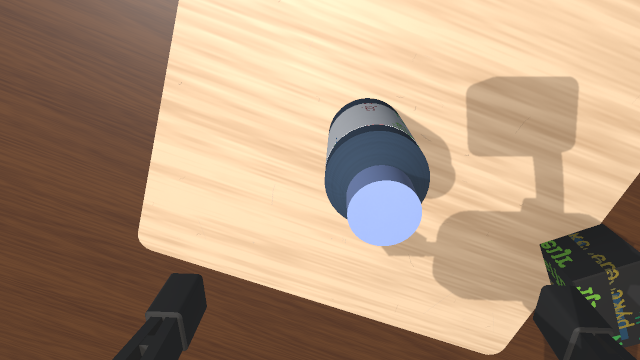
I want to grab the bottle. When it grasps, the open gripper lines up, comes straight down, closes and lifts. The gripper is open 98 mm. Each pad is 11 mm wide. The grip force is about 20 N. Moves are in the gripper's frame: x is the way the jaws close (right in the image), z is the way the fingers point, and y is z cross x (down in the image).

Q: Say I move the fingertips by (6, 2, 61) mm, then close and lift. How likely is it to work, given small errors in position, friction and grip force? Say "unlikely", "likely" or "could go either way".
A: could go either way

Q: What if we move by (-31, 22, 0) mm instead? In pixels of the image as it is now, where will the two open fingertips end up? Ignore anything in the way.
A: (122, 341) and (421, 353)

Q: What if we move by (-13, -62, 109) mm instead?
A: (236, 48) and (432, 49)
